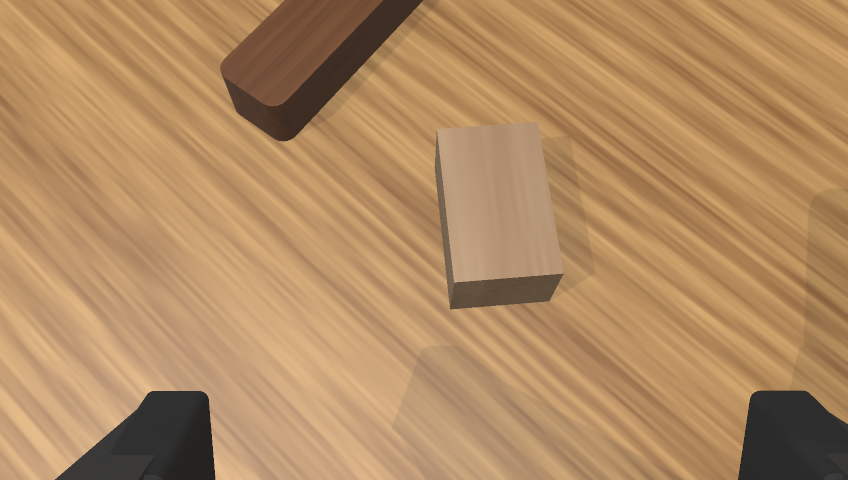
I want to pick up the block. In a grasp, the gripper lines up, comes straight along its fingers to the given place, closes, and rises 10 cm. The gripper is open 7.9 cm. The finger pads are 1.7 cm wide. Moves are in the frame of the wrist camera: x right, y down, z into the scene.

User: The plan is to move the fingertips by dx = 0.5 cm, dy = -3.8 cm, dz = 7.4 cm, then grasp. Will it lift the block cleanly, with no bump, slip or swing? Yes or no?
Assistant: Yes

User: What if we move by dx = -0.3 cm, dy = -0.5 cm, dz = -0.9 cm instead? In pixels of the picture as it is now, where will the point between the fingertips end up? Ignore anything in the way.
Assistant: (458, 431)
